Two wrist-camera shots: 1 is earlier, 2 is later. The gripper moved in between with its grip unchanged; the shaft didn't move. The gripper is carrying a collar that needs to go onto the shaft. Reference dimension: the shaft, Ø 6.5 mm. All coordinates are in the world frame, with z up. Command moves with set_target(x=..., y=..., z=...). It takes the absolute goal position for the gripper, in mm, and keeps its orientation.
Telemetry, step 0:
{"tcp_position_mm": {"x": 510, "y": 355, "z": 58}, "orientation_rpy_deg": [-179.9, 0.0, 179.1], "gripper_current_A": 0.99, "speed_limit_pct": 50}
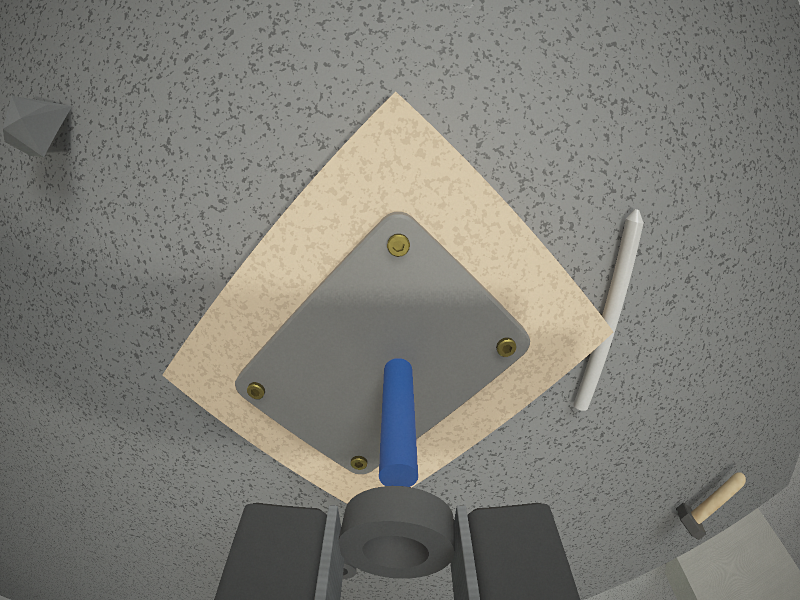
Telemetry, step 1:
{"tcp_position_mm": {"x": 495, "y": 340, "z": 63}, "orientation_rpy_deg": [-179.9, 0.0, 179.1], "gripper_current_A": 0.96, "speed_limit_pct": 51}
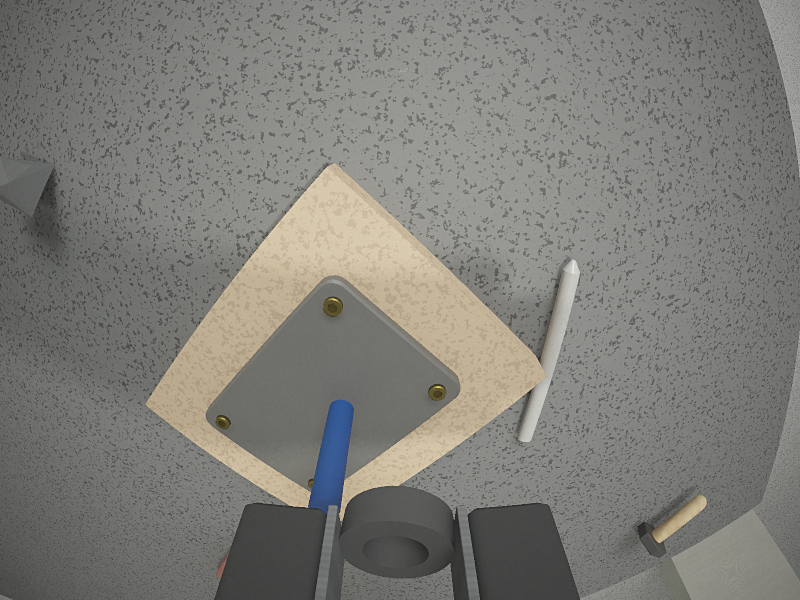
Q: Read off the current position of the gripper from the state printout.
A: {"x": 495, "y": 340, "z": 63}
